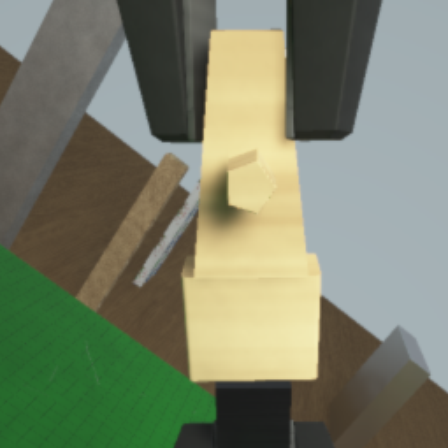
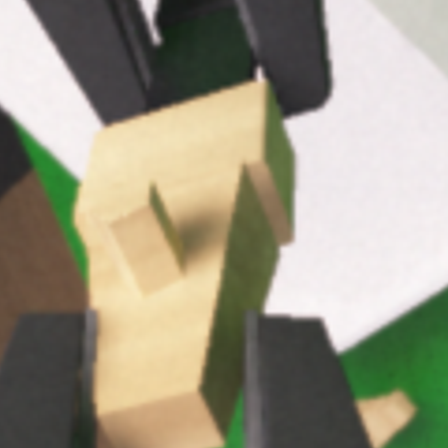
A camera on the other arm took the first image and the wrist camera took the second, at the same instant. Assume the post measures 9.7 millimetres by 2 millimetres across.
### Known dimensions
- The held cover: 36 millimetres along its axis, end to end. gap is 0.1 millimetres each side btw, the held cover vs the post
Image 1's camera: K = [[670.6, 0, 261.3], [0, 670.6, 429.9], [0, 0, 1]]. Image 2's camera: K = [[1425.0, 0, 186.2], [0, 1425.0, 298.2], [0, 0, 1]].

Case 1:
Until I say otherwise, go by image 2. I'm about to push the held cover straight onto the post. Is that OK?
Yes. It's lined up and straight, so guide it straight on.
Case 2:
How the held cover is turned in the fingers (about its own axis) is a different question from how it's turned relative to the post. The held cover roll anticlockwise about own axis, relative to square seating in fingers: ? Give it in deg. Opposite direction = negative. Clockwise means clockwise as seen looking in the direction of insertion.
22
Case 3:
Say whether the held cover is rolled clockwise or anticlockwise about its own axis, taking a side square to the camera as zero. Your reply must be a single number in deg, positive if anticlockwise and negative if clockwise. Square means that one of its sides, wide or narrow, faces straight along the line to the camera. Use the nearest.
27
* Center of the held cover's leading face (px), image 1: (253, 367)
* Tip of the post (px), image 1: (253, 384)
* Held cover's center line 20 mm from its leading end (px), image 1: (250, 203)
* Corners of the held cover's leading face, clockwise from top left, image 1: (193, 354), (312, 353), (317, 381), (188, 383)
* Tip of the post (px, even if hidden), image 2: (196, 129)
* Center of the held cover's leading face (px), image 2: (194, 143)
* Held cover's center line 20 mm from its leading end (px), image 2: (178, 281)
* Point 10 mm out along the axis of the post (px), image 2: (188, 190)
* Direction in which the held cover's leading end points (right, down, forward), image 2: [0.06, -0.59, 0.81]
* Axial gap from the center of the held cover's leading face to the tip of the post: 2.4 mm
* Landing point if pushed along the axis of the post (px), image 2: (196, 129)
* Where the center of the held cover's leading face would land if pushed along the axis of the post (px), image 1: (253, 384)
